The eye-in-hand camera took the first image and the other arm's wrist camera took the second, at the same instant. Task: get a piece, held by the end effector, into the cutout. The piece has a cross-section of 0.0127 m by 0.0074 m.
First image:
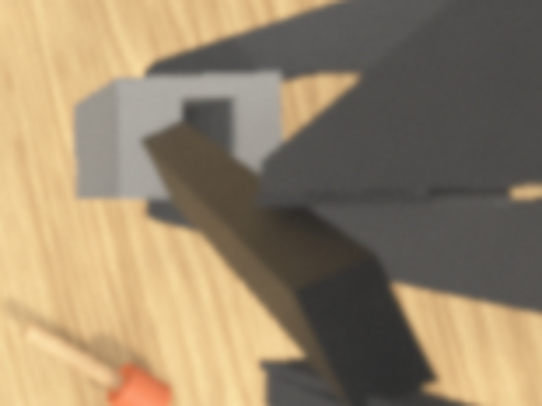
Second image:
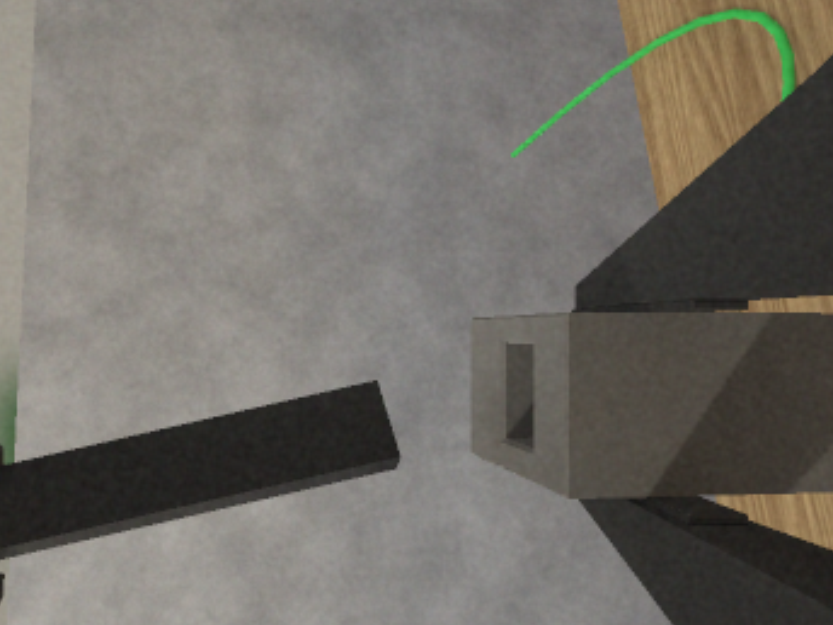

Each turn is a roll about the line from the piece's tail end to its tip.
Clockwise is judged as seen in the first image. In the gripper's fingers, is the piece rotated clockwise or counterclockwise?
counterclockwise
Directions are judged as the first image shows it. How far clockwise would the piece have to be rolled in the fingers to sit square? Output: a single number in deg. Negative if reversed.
27
